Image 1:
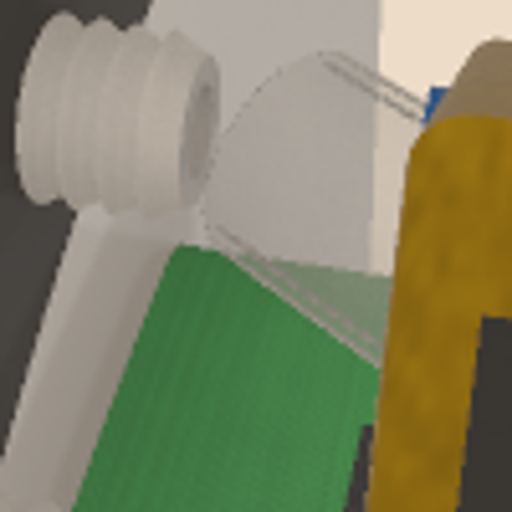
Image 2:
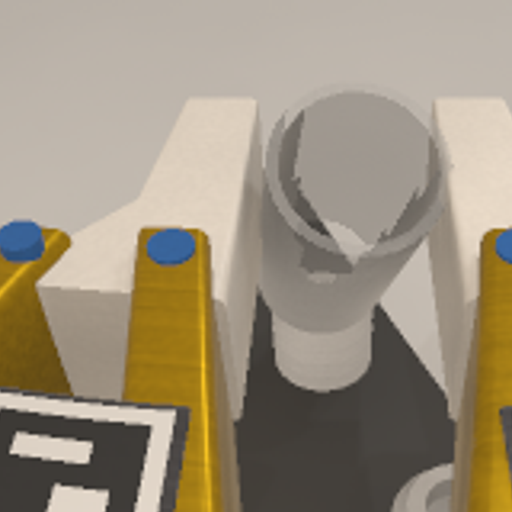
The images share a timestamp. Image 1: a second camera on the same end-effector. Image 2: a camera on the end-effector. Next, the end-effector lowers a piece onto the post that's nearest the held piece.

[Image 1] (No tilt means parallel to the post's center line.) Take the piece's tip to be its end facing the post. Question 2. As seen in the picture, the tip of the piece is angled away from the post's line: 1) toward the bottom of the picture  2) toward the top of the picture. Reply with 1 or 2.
2
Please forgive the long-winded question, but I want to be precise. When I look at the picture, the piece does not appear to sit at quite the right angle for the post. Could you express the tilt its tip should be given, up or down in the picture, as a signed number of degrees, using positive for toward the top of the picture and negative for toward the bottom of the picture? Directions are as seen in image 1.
-22.0°
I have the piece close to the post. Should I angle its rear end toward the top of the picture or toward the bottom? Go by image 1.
Top
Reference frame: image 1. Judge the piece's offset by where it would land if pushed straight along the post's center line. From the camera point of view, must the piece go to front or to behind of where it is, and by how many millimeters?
To behind, 1 mm
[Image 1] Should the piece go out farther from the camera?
Yes
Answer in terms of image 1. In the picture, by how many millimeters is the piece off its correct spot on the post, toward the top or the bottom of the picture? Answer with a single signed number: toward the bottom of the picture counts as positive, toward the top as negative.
+1 mm
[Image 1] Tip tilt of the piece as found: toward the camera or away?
As found, the tip is tilted 24.2° away from the camera.
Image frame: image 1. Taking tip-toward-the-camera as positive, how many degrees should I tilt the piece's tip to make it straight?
24.2 degrees
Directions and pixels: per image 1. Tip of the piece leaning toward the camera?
No
